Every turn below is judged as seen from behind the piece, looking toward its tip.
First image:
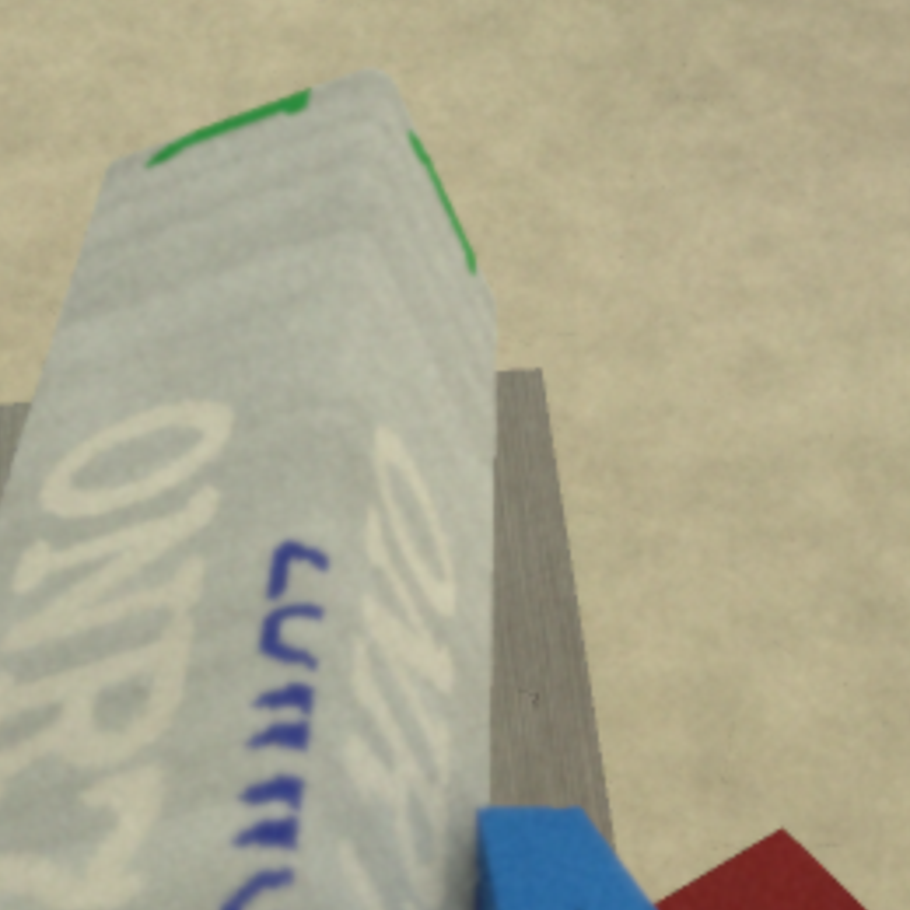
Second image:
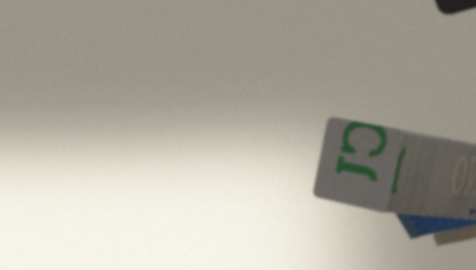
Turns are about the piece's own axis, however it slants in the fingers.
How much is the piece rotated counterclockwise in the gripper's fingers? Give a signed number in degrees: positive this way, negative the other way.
25

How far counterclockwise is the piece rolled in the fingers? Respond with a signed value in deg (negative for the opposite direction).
25
